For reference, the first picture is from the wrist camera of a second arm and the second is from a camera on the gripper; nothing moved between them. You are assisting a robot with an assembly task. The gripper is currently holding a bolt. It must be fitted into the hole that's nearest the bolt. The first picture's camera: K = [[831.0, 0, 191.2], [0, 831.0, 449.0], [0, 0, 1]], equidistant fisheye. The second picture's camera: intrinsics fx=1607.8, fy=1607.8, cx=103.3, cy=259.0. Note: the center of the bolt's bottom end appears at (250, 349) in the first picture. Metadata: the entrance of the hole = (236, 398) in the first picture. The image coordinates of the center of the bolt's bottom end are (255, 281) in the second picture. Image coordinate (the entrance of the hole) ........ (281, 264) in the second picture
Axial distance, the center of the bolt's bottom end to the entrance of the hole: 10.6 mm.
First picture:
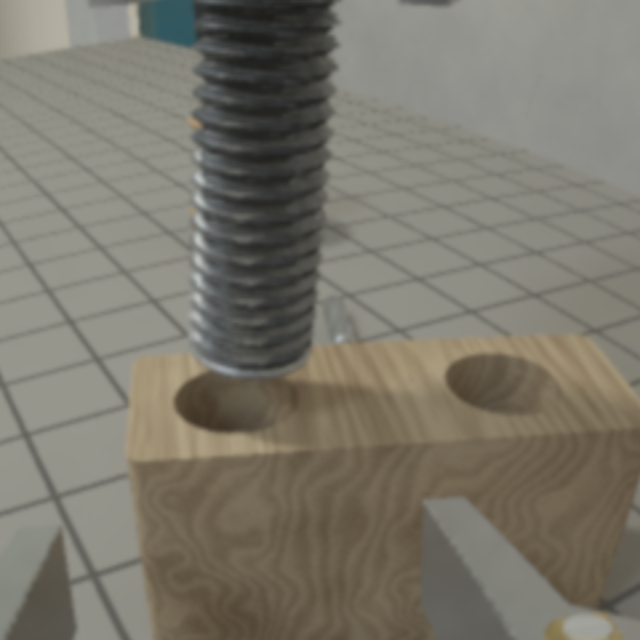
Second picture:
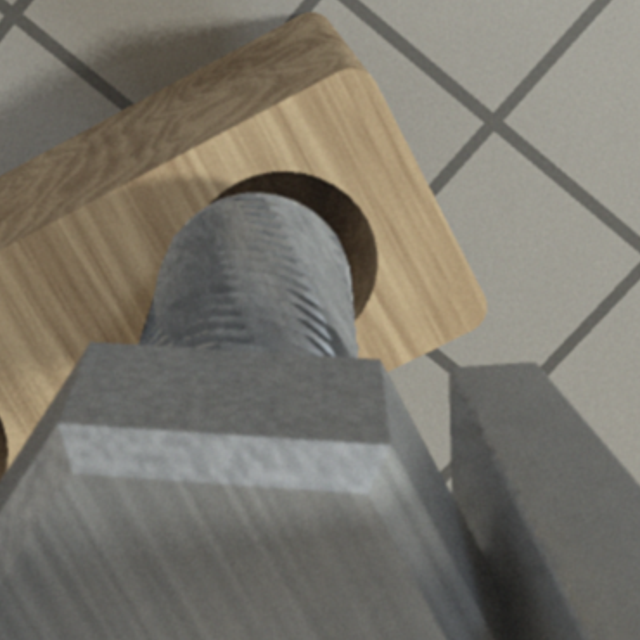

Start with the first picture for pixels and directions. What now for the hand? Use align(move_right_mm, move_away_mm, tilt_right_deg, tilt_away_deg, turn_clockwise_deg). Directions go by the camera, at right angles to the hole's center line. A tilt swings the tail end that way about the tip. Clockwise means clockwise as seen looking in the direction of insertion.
align(-2.6, 2.6, -5, 2, 0)

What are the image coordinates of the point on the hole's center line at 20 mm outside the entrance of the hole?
(231, 289)

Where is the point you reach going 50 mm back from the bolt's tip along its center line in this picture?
(266, 29)

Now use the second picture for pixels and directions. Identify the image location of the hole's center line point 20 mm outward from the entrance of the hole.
(296, 320)

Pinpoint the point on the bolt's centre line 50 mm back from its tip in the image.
(234, 478)

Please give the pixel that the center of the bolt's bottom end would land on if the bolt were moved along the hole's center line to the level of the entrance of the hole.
(250, 253)

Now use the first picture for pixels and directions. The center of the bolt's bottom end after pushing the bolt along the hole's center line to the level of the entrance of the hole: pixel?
(252, 406)

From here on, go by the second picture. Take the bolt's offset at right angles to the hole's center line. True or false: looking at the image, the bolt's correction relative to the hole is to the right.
True

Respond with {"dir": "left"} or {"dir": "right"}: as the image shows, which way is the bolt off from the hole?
{"dir": "left"}
